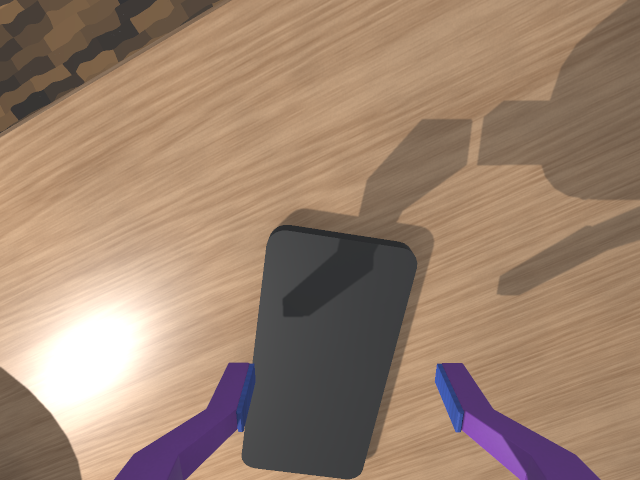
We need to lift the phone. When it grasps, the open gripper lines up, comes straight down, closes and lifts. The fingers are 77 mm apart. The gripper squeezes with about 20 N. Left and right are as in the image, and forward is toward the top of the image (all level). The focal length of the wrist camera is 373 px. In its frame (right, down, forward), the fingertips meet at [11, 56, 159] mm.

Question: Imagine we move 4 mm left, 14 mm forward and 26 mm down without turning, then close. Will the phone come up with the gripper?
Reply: Yes.

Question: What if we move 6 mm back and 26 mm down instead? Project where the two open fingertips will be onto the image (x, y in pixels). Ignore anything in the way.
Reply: [264, 346] and [419, 346]

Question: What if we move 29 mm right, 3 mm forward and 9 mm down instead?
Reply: [323, 354] and [496, 354]
